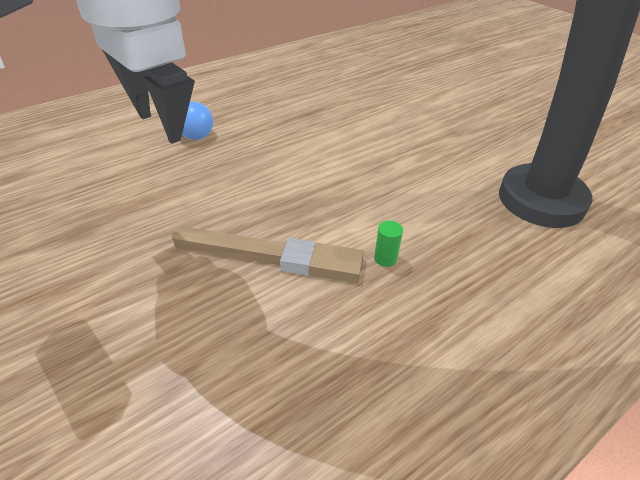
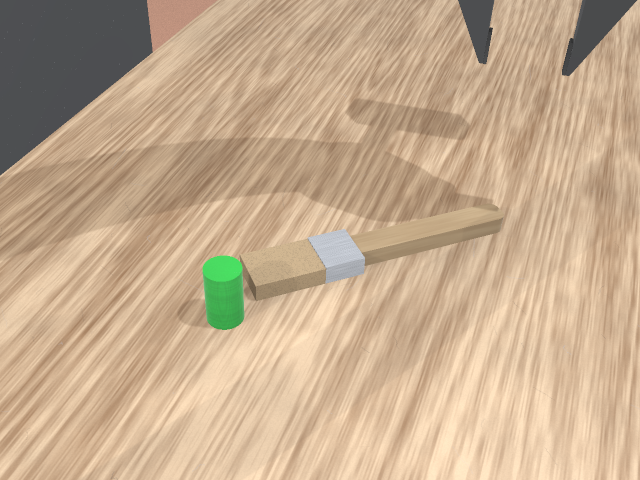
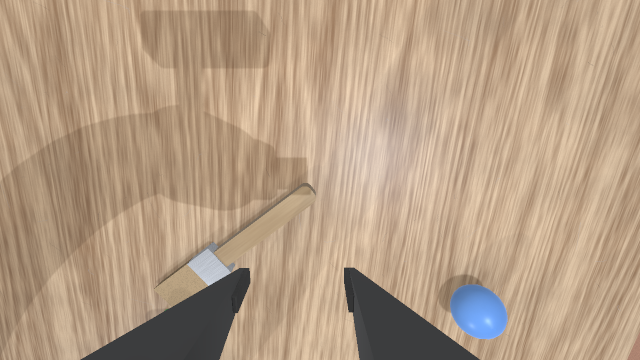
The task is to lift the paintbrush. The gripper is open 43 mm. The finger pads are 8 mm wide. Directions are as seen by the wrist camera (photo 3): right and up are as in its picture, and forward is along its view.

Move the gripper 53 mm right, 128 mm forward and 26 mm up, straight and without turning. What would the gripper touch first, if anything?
The table

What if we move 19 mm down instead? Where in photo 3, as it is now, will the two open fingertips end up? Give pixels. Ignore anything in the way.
(250, 315) and (343, 315)

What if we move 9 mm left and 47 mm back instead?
(171, 337) and (327, 336)

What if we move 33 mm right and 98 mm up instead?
(321, 62) and (415, 62)

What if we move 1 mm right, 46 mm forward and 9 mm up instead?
(272, 233) and (339, 233)
